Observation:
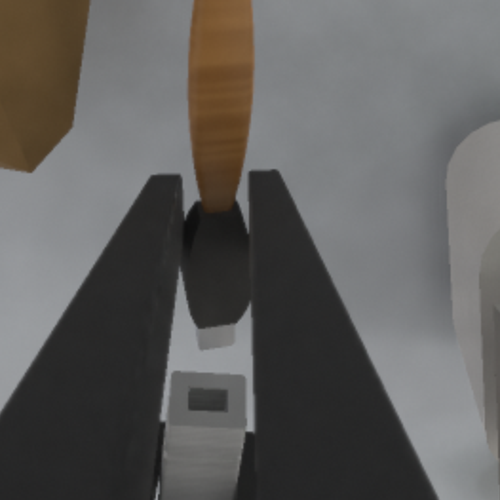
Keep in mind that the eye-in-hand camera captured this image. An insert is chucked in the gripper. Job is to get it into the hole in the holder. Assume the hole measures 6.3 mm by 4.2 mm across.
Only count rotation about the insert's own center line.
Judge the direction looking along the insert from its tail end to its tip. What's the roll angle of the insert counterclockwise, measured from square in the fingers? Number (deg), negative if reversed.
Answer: 11

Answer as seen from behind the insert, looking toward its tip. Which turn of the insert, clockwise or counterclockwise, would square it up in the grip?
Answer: clockwise

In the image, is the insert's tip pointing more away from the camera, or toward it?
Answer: away
